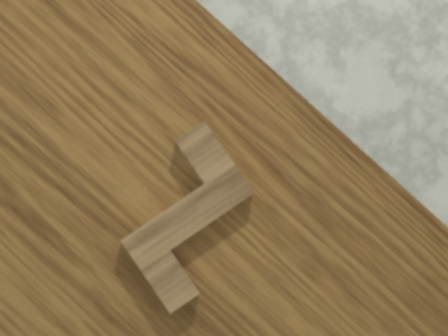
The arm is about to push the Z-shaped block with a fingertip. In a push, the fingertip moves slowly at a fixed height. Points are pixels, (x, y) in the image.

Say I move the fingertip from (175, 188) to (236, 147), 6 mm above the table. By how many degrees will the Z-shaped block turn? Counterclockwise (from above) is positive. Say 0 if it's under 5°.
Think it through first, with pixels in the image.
In the image, it goes mostly right.
The center of mass is at (187, 217).
The push's line passes above the center of mass.
Pushing right, above the center of mass, turns it clockwise.
Answer: -15
